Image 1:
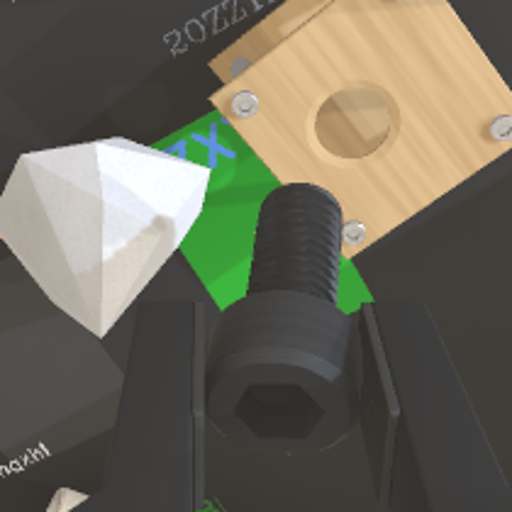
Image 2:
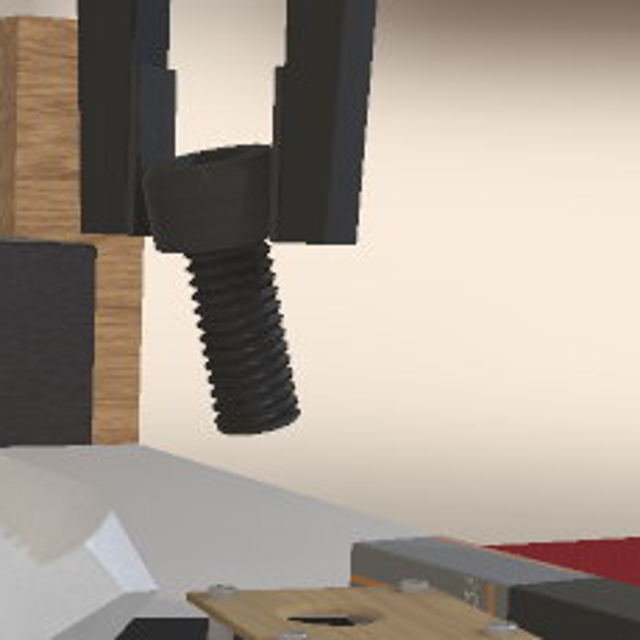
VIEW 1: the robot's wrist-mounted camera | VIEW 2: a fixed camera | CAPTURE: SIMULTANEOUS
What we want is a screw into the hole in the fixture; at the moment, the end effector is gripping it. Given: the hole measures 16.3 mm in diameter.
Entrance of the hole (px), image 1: (353, 125)
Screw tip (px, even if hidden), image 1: (301, 214)
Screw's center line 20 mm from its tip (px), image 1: (293, 285)
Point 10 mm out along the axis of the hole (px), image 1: (359, 142)
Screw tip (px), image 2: (258, 422)
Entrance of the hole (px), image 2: (330, 613)
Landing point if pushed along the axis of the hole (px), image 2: (251, 610)
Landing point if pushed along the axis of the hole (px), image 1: (288, 144)

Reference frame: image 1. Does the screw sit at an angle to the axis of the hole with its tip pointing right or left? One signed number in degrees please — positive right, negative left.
+12

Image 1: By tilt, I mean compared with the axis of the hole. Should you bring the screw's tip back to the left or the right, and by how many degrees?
The left, 12°

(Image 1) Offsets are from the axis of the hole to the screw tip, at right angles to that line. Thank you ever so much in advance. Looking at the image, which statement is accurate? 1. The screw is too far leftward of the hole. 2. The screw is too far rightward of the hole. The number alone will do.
1

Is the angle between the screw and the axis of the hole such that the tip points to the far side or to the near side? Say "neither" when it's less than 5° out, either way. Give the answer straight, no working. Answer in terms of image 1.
Near side

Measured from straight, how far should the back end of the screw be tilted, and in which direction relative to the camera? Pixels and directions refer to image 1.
10°, toward the camera

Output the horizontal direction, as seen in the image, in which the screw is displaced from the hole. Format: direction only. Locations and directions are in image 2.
left

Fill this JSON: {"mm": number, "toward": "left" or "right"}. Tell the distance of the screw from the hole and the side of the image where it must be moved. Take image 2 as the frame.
{"mm": 14, "toward": "right"}
